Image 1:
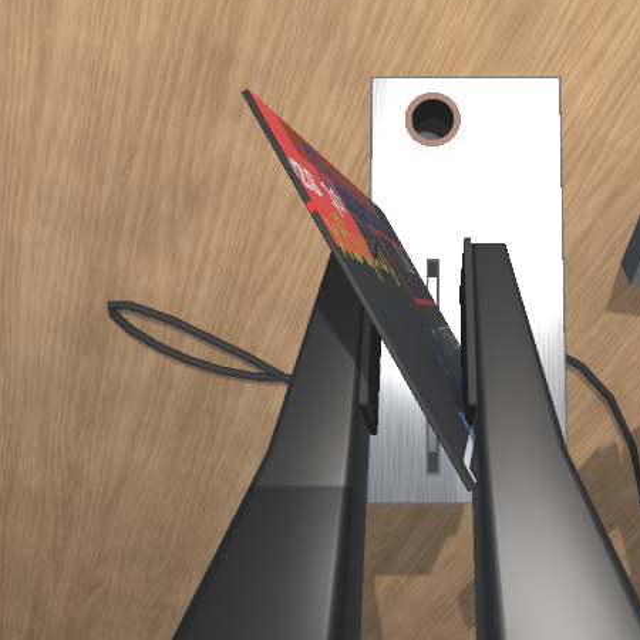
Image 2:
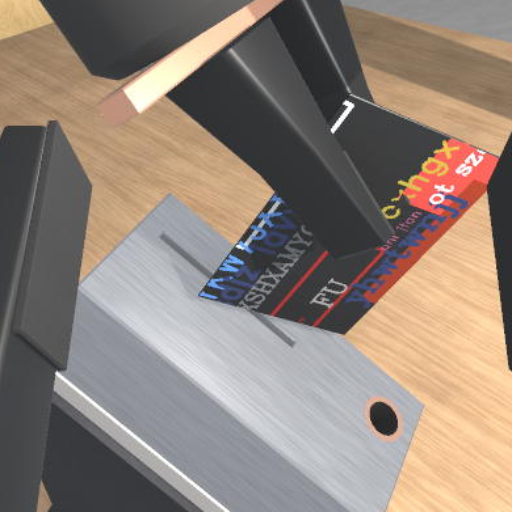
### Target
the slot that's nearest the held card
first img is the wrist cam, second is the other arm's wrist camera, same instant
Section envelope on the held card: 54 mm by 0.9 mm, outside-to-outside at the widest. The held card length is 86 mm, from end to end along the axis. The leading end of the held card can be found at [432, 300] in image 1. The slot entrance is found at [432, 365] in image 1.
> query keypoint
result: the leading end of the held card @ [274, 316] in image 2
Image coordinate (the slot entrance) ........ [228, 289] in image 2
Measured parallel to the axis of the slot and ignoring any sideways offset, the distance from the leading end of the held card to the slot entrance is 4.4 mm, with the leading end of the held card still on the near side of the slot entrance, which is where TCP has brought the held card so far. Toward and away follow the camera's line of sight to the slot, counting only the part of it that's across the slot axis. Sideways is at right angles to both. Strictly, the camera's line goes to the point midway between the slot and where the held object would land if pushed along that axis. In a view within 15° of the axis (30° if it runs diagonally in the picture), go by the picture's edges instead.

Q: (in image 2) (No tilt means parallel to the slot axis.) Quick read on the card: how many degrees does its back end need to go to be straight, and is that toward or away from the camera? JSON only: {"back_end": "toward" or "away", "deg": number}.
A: {"back_end": "toward", "deg": 5}

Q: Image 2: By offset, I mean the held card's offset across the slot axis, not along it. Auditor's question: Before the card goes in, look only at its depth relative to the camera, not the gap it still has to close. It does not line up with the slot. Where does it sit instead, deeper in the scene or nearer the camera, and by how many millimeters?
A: Deeper in the scene, 2.4 mm

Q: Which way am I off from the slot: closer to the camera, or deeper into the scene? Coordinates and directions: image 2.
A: Deeper into the scene.

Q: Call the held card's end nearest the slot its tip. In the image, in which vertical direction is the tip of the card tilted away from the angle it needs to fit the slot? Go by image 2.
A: Down

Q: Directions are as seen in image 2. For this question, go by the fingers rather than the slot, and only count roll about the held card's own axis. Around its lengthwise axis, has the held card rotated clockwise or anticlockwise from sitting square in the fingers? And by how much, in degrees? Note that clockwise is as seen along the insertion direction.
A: anticlockwise, 30°

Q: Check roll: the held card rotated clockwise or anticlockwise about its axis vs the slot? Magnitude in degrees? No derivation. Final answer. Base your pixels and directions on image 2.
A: anticlockwise, 30°

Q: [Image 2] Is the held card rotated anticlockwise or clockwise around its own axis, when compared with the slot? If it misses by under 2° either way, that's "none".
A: anticlockwise

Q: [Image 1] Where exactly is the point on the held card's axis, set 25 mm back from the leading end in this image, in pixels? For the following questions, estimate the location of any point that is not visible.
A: [420, 297]

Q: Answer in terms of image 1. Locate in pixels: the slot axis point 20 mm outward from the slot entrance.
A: [432, 367]

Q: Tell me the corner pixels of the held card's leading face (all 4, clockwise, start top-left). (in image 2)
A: [202, 295], [340, 332], [340, 334], [202, 298]

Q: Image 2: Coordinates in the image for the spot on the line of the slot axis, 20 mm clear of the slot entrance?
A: [258, 258]

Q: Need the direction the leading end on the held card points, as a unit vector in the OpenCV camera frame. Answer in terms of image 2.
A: [-0.51, 0.65, 0.57]

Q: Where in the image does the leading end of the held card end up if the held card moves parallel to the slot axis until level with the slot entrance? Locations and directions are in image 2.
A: [267, 322]

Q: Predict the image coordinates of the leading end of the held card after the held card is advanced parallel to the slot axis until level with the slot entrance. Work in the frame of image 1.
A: [432, 301]

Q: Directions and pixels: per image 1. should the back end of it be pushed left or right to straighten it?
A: right

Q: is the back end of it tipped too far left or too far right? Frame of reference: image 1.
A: left
